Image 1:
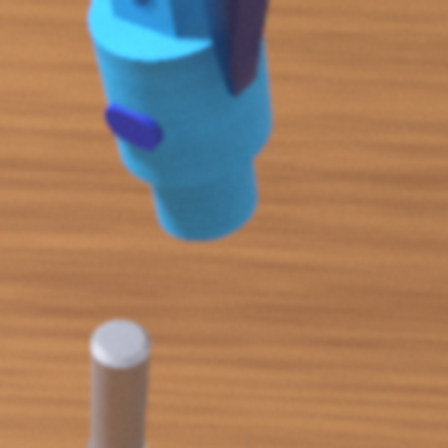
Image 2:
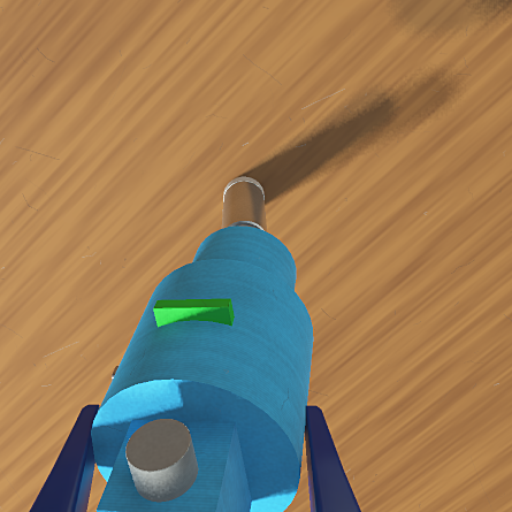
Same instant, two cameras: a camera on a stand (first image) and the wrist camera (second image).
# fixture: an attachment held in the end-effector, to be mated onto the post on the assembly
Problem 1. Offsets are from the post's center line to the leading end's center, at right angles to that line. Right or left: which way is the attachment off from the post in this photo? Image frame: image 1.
It's off to the right.
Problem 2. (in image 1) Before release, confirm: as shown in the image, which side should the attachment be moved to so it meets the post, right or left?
Left
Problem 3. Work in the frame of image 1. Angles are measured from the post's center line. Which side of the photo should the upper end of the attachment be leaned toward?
The right.
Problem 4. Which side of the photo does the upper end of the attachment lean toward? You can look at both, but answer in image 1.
The left.
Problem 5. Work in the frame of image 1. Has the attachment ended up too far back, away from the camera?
Yes
